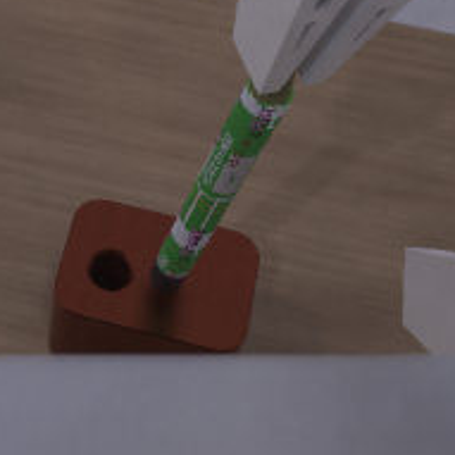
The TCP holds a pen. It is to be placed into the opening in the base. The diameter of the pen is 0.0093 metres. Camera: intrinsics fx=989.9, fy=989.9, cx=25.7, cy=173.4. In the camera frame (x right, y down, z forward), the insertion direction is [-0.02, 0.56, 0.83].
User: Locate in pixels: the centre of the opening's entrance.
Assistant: [111, 270]

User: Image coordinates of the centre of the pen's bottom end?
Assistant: [165, 278]

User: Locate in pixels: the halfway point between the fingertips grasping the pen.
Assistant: [277, 60]

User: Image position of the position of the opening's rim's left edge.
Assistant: [91, 264]

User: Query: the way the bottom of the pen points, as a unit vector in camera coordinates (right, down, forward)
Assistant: [-0.09, 0.48, 0.87]

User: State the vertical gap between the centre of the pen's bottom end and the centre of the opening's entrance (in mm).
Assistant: 0.8

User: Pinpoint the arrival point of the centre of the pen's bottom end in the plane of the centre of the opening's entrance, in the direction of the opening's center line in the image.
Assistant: [165, 279]

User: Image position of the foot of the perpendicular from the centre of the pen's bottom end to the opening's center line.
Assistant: [111, 268]

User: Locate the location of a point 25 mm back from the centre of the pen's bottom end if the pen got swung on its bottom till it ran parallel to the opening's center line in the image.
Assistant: [179, 231]

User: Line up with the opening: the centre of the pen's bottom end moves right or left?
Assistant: left

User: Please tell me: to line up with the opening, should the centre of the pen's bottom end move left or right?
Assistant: left

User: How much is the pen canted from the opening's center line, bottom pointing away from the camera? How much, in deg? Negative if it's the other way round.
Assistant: 3.7

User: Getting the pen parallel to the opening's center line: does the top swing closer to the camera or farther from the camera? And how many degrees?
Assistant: 3.7° farther

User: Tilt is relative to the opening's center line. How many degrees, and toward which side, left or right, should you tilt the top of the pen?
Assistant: 5.2 degrees, left

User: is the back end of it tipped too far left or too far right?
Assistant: right

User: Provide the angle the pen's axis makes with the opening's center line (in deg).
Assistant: 6.4
